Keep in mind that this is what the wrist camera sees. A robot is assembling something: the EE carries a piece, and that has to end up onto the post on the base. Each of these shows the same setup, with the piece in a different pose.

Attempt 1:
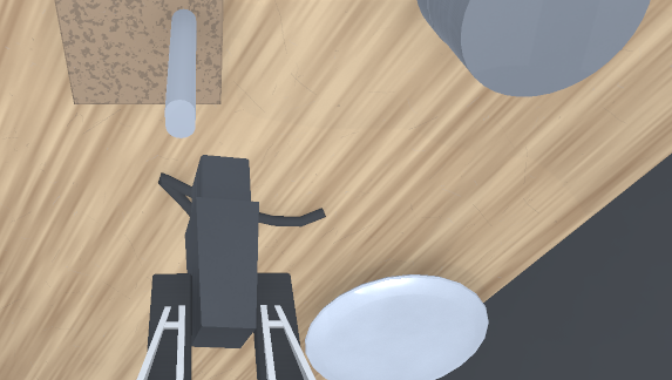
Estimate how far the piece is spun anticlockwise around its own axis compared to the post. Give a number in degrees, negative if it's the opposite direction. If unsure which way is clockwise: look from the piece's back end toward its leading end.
-9

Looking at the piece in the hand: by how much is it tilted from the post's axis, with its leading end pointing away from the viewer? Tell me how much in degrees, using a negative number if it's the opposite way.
-16
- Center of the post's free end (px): (180, 119)

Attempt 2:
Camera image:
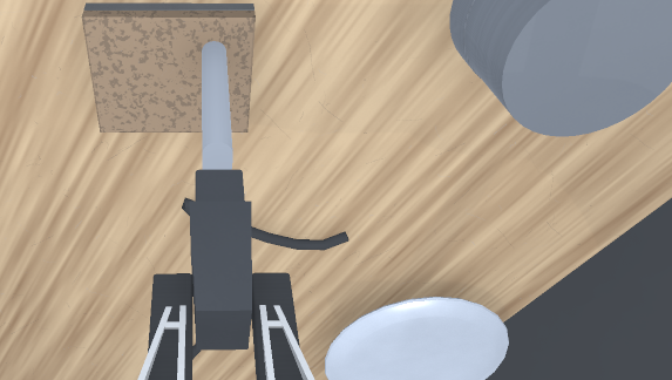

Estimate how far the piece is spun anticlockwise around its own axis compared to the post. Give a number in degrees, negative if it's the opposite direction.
0

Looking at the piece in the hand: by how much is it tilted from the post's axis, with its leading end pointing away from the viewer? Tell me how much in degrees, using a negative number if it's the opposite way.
0

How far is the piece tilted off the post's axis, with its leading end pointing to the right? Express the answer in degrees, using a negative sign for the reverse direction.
0
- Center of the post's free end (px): (217, 160)

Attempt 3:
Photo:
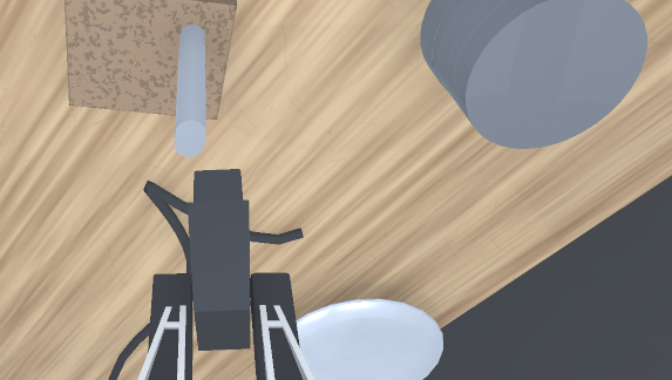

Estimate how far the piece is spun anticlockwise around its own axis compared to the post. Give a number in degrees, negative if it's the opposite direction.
+10

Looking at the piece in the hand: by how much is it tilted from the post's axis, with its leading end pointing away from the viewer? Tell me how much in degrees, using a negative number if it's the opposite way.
0

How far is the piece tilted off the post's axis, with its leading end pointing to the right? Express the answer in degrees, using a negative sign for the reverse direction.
0
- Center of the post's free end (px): (190, 139)
